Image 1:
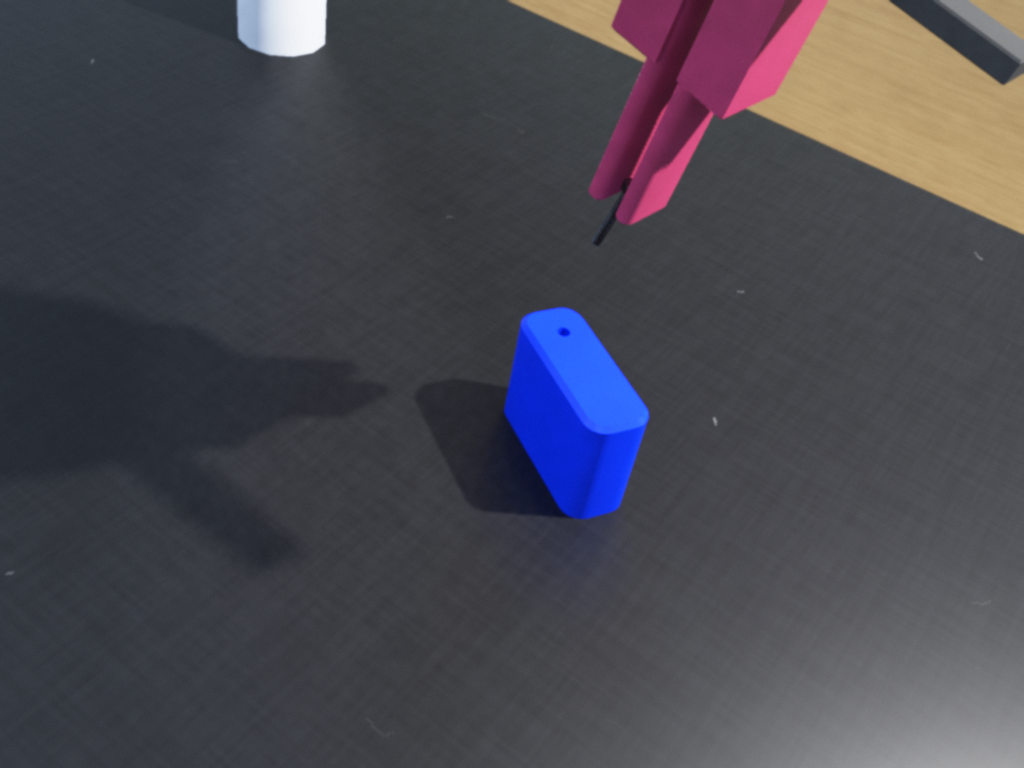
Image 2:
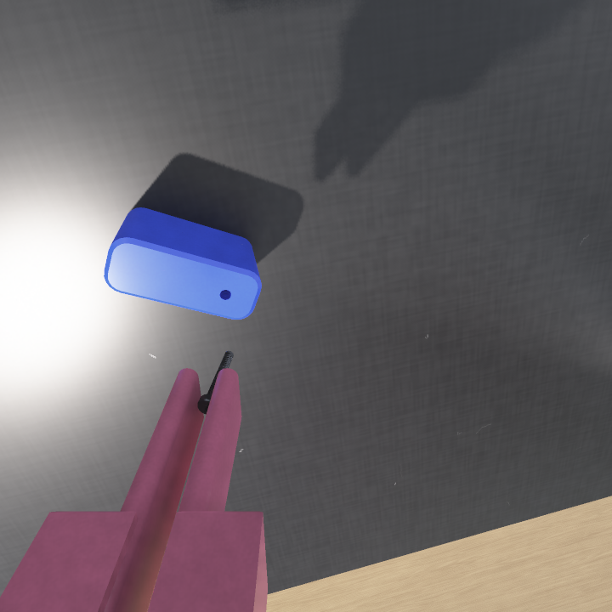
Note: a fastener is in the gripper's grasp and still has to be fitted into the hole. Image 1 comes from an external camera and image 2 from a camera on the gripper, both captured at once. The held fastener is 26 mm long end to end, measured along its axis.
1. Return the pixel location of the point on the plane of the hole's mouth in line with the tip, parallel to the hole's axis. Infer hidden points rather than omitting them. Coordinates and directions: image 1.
[575, 326]
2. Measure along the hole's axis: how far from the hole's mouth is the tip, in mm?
33.5 mm
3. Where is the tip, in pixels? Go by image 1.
[595, 242]
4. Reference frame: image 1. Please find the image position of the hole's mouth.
[563, 331]
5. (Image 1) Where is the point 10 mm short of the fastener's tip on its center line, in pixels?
[610, 220]
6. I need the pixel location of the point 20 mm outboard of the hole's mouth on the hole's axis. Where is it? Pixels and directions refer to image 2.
[227, 319]
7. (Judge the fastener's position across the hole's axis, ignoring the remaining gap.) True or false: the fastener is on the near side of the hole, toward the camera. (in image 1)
False
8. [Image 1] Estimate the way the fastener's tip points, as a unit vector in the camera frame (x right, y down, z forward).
[-0.36, 0.54, 0.76]
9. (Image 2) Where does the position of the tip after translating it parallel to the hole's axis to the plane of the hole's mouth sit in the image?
[225, 307]
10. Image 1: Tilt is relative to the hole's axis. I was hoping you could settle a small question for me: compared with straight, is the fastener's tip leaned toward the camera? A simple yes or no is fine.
No
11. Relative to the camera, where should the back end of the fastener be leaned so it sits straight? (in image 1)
Away from the camera
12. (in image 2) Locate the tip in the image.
[229, 354]
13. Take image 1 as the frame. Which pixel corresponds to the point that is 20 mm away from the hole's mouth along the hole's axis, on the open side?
[575, 283]
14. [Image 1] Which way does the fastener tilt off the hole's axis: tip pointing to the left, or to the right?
Left
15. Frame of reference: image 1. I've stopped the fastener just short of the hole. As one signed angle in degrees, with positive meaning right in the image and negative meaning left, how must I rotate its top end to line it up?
-15°
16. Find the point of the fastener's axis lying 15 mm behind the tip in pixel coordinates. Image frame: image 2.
[217, 383]
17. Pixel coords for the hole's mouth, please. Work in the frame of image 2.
[225, 294]
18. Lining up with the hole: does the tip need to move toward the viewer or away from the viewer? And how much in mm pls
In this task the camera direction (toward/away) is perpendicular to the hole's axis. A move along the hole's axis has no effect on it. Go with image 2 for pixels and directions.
5.3 mm toward
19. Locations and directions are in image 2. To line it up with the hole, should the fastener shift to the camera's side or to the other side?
the camera's side
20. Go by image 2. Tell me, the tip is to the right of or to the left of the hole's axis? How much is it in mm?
0.4 mm left
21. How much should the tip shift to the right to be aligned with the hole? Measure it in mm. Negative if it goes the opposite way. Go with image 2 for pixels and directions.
0.4
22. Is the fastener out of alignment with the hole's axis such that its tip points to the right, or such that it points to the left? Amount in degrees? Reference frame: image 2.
17 degrees right
